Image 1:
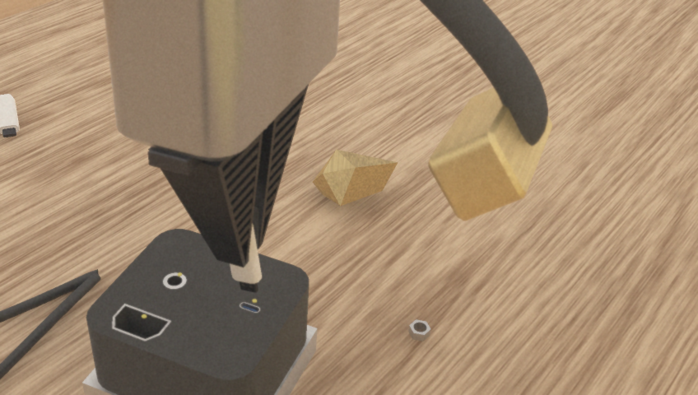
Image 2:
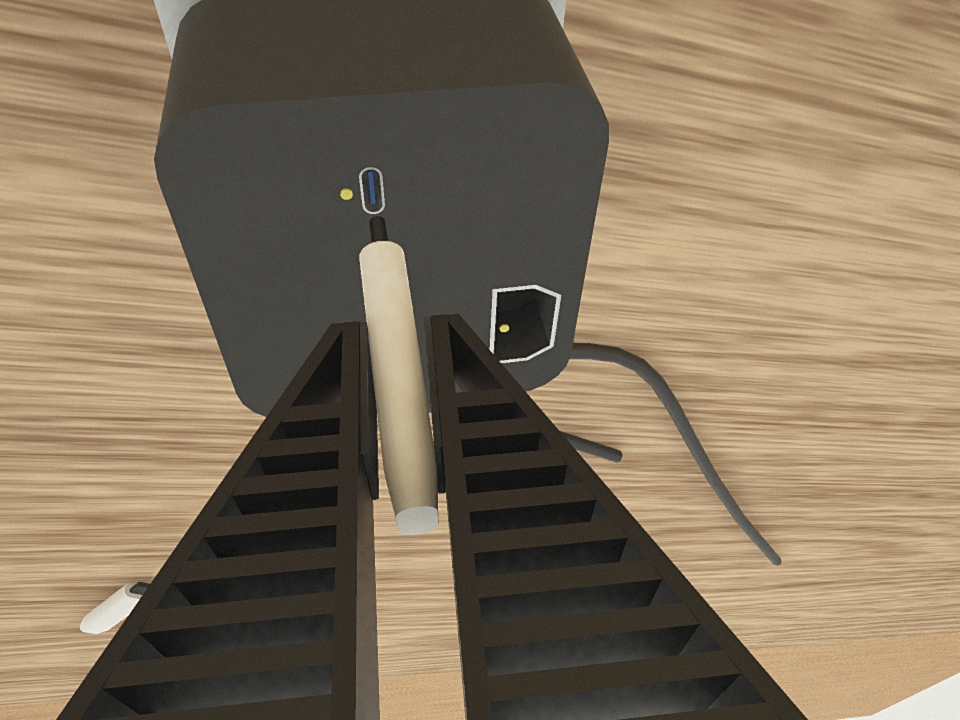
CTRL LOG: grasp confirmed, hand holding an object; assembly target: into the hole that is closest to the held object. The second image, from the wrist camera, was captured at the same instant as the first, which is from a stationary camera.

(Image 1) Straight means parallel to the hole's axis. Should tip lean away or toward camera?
away
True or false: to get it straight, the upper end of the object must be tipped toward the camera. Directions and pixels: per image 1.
True
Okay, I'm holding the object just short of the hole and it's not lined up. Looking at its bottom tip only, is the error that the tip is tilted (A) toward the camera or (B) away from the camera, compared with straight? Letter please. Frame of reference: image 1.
A
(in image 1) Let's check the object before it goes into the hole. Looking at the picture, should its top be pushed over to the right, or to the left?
Right
